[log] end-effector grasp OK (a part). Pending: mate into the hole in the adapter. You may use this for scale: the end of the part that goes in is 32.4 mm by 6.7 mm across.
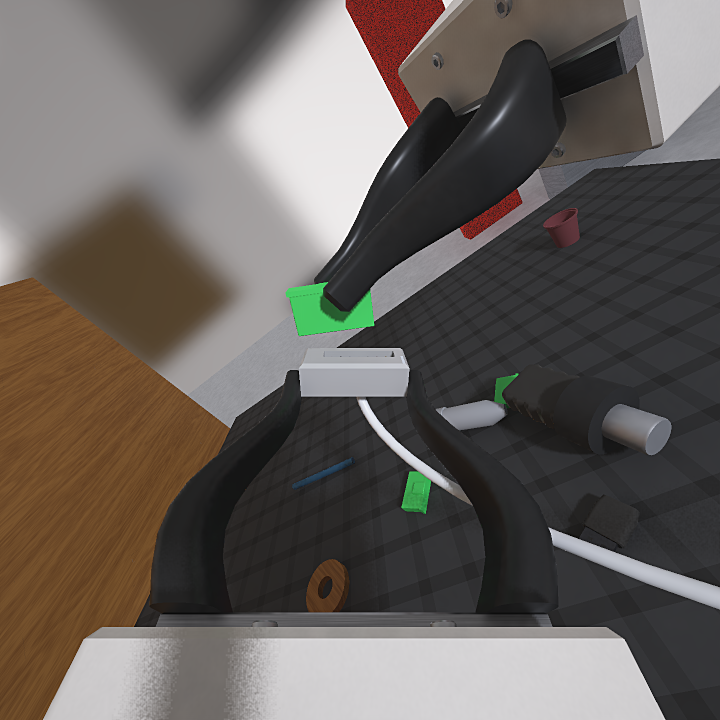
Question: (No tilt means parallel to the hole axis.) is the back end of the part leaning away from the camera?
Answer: no
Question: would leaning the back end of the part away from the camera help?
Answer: yes
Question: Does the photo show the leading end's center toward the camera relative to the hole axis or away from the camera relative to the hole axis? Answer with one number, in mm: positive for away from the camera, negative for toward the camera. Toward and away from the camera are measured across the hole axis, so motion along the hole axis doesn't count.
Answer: -5.2
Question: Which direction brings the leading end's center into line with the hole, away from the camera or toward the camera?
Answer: away
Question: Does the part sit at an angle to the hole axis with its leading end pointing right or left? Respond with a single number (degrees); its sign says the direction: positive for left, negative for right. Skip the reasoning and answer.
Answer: -8
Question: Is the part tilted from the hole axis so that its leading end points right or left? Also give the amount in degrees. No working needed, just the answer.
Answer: 8° right
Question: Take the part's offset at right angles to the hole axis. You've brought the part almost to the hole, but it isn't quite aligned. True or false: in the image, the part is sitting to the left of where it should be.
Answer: True
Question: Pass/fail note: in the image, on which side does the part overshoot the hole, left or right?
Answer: Left
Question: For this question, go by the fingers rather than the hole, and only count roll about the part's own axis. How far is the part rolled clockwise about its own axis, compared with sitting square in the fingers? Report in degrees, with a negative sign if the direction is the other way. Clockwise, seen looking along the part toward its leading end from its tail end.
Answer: 17
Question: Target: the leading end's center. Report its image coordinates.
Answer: (336, 328)
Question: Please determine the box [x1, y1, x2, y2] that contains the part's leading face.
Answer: [298, 320, 374, 336]
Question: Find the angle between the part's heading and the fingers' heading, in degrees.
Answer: 53
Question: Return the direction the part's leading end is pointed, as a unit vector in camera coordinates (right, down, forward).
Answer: [0.14, 0.87, 0.46]
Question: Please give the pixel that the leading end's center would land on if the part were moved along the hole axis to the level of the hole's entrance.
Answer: (337, 358)
